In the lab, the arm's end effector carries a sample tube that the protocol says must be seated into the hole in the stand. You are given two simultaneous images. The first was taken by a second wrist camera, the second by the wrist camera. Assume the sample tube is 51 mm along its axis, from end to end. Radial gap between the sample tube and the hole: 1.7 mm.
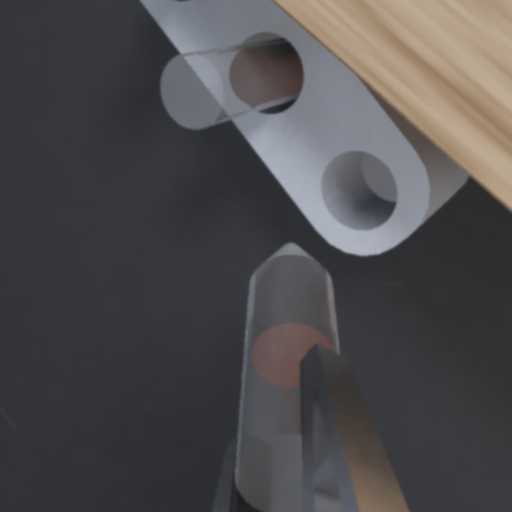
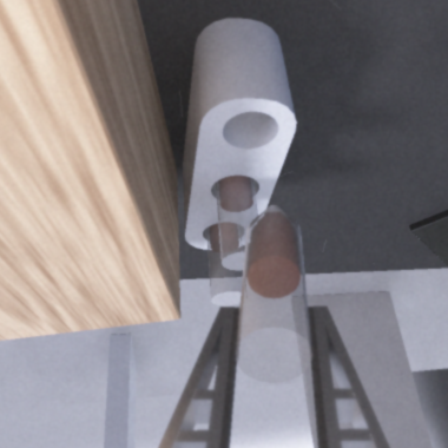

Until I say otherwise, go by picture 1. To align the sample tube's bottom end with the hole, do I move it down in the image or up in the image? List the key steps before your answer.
Tip at [290, 251], hole at [358, 191]
Gap along the axis ≈ 29.4 mm
Pushed straight in, it lands at [355, 206]
Its miss has a component of 16.0 px down in the image
Scale that way ≈ 4.65 px/mm
Offset = 16.0 / 4.65 = 3.4 mm
Answer: Up

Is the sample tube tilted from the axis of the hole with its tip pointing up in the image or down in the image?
Up

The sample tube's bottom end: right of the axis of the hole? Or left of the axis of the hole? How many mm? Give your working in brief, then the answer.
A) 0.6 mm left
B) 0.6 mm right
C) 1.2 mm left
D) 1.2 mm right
Tip at [290, 251], hole at [358, 191]
Gap along the axis ≈ 29.4 mm
Pushed straight in, it lands at [355, 206]
Its miss has a component of 2.7 px left
Scale that way ≈ 4.54 px/mm
Offset = 2.7 / 4.54 = 0.6 mm
Answer: A

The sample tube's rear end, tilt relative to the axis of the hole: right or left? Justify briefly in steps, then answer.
Tip at [290, 251]
50 mm back along its center line: [293, 473]
If it were straight, that would be at [97, 384]
The difference has a component of 170.0 px right
At about 7.5 px/mm, that's 170.0 / 7.5 = 22.7 mm
Its rear end leans asin(22.7 / 50) = 27° that way, so its tip points left
Answer: Right
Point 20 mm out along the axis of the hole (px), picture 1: [316, 218]
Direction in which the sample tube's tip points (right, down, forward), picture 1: [-0.01, -0.47, 0.88]
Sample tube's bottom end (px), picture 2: [273, 210]
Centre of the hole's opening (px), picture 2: [250, 131]
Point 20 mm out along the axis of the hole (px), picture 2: [258, 185]
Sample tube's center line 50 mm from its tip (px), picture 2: [273, 353]
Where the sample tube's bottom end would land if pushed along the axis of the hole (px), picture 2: [261, 126]

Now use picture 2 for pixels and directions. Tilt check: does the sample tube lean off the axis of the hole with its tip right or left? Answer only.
Right
